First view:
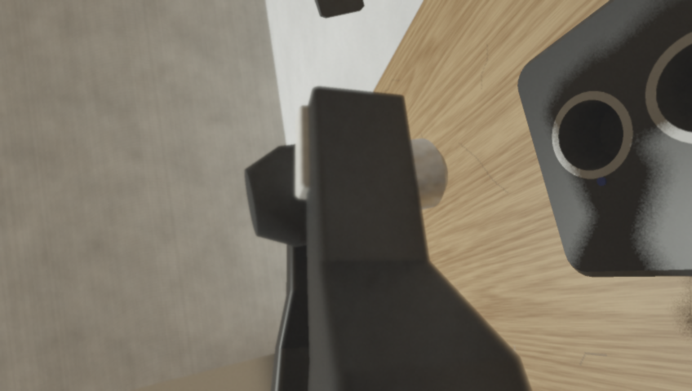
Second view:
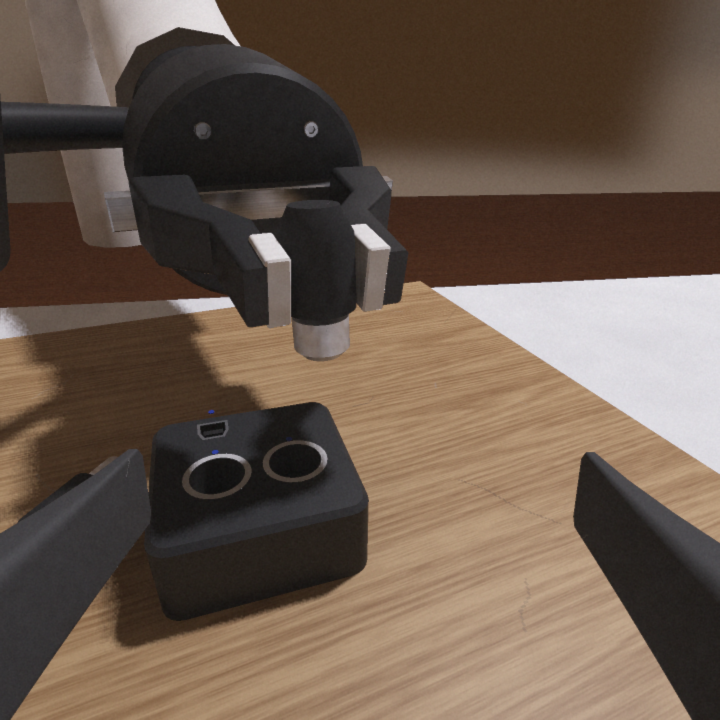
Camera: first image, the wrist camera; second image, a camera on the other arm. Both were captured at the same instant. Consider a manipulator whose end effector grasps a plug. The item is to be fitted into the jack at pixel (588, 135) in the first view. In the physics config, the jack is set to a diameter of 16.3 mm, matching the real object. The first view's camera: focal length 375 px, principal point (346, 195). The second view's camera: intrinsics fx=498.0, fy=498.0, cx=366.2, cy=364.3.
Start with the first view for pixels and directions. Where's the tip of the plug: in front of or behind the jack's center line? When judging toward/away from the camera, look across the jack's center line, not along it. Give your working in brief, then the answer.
The first view: leading end at (433, 171), jack at (588, 135)
The second view: leading end at (322, 352), jack at (295, 460)
Let g be the gap along the axis, d the offset away from the first view's camera, and s the offset downward in the first view
s ≈ 4.0 mm
In the first view it looks 29.8 mm out along the axis: 0.63 g + 0.77 d - 0.02 s = 29.8
In the second view it looks 29.4 mm out along the axis: 0.77 g - 0.06 d + 0.63 s = 29.4
Solving: g = 35.7 mm, d = 9.6 mm
Answer: Behind
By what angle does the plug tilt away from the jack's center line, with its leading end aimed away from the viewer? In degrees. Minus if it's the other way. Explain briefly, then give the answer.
If it were straight, the plug would be seen about 59° from end-on
It's seen about 58° from end-on
Its rear end leans 59 - 58 = 1° toward the viewer, so its leading end points away from the viewer
Answer: 1
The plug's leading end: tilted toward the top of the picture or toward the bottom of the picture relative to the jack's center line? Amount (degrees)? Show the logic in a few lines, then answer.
Leading end at (433, 171)
30 mm back along its center line: (306, 193)
If it were straight, that would be at (304, 188)
The difference has a component of 4.9 px toward the bottom of the picture
At about 4.93 px/mm, that's 4.9 / 4.93 = 1.0 mm
Its rear end leans asin(1.0 / 30) = 2° that way, so its leading end points toward the top of the picture
Answer: 2 deg up
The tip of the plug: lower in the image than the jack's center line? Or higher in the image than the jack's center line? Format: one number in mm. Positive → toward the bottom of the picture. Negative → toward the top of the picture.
4.0
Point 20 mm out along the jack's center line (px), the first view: (517, 143)
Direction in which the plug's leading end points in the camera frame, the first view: [0.93, -0.16, 0.32]
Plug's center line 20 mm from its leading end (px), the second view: (318, 285)
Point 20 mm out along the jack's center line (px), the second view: (291, 406)
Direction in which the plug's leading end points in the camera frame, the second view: [0.02, 0.89, 0.46]
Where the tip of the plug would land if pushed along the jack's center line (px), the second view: (325, 451)
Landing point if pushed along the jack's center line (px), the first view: (555, 156)
